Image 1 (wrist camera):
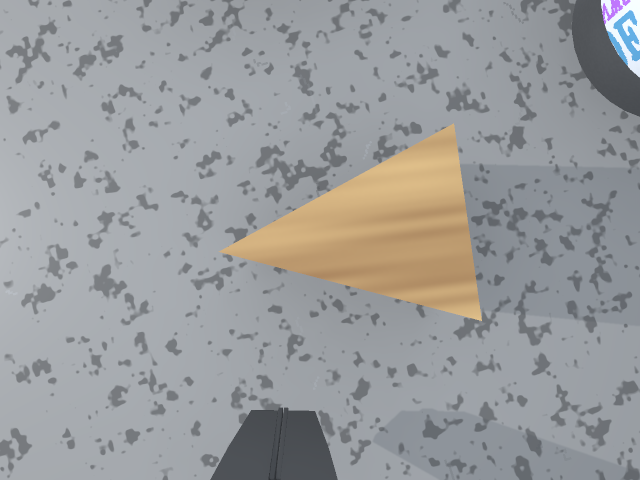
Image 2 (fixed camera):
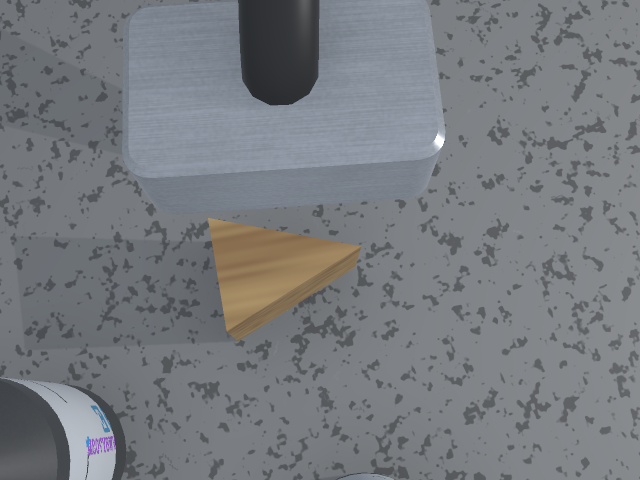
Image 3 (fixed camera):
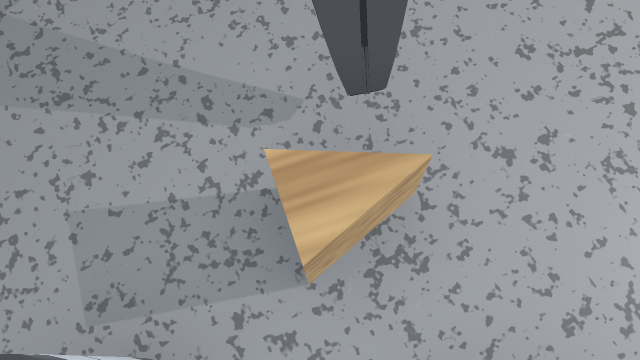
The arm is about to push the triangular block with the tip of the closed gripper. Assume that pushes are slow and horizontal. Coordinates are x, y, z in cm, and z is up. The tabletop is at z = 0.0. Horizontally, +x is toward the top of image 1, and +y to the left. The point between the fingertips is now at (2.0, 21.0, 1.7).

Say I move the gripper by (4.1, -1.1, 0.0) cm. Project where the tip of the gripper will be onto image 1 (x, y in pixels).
(329, 250)

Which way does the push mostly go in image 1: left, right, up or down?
up

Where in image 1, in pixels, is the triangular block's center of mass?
(375, 237)

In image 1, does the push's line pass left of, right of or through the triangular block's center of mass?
Left of it

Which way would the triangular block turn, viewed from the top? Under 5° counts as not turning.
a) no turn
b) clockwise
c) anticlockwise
b
